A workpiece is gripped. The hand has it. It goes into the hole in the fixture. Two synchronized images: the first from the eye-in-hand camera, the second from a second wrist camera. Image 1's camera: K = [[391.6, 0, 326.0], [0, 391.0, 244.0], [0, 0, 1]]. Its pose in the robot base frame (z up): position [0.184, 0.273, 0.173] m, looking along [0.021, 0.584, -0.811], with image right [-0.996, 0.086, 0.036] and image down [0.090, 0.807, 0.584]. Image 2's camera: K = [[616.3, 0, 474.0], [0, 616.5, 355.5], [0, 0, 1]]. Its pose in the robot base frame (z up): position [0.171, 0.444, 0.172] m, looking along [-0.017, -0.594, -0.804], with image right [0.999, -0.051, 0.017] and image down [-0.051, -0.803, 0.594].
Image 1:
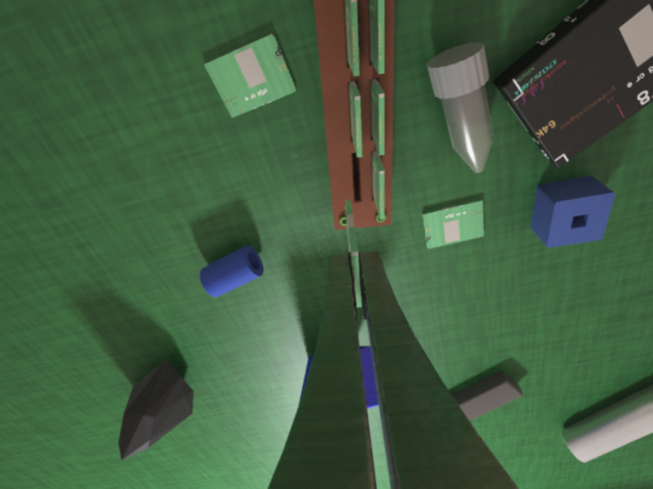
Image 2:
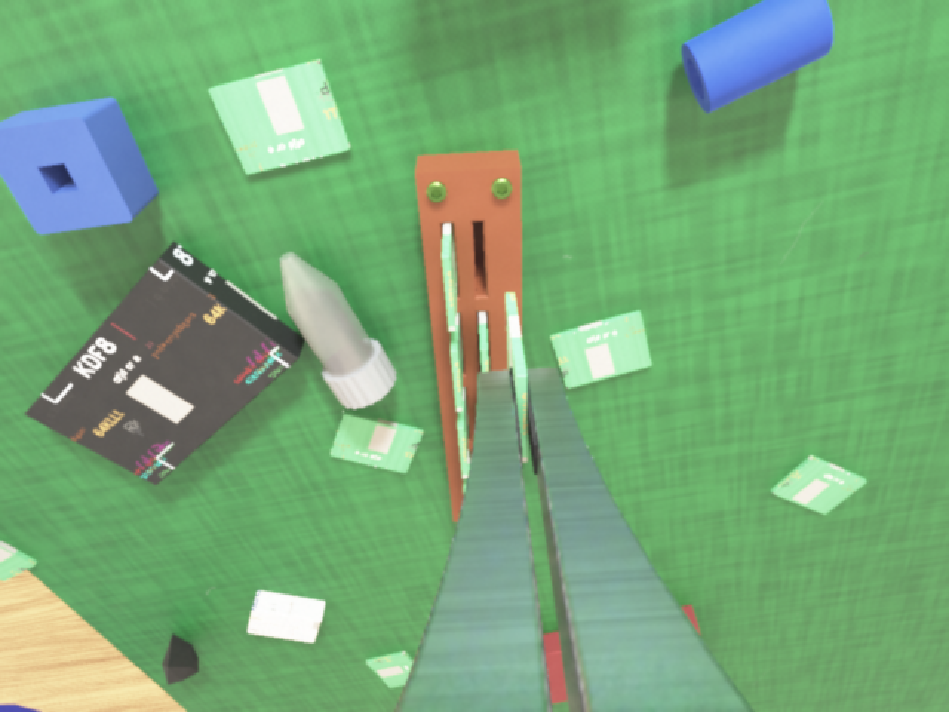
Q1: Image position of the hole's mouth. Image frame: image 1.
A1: (356, 178)

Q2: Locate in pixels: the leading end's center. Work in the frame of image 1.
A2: (349, 226)

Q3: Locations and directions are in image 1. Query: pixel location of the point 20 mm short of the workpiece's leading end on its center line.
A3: (353, 258)

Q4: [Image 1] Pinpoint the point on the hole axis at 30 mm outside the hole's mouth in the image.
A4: (364, 210)

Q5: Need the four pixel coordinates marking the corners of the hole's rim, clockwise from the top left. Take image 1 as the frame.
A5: (352, 153), (359, 152), (361, 201), (354, 201)

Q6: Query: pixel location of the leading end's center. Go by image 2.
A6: (511, 334)

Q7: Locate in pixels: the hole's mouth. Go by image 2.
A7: (479, 260)

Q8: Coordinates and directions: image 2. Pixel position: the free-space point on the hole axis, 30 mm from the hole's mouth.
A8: (482, 314)

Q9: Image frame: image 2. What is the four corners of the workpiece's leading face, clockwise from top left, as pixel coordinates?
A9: (505, 292), (514, 292), (516, 372), (508, 373)

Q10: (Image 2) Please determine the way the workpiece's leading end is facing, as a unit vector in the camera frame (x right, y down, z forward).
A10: [-0.03, -0.59, 0.81]

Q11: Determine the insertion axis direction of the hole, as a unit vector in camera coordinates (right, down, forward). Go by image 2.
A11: [-0.02, -0.59, 0.80]

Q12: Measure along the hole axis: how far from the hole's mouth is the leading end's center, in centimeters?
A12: 4.00 cm

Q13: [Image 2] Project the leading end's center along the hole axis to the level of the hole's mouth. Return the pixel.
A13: (502, 259)

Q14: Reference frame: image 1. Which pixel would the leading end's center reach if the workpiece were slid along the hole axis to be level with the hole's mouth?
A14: (342, 179)

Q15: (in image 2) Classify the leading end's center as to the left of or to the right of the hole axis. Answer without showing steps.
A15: Right
